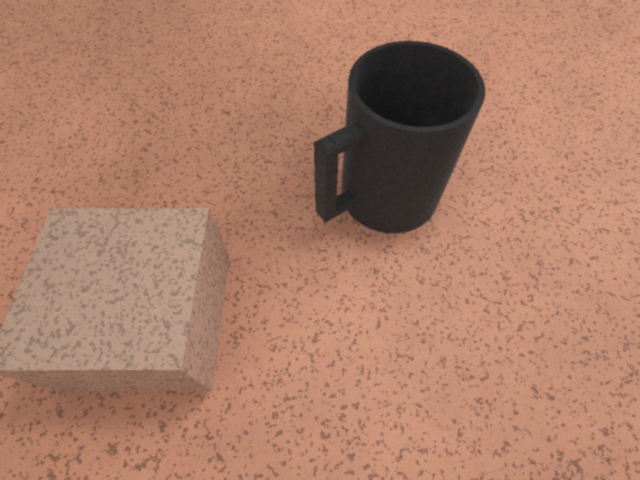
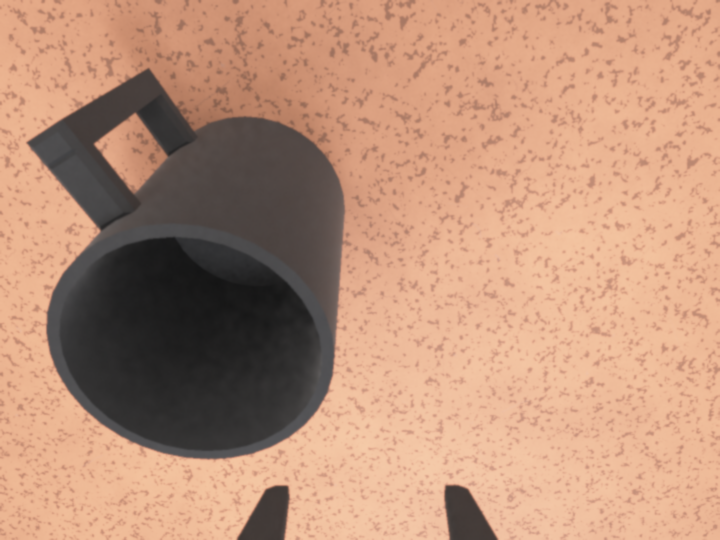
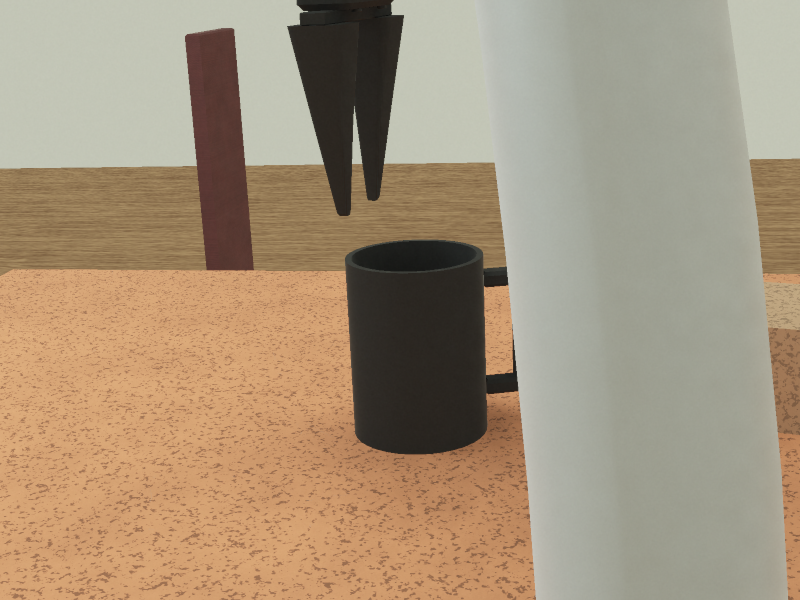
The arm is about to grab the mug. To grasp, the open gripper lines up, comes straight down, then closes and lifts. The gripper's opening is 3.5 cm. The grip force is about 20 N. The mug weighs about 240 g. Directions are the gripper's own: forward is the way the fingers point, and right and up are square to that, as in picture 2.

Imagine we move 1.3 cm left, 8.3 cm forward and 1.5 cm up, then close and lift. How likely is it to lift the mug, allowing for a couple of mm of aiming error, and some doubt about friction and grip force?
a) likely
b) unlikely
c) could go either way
a
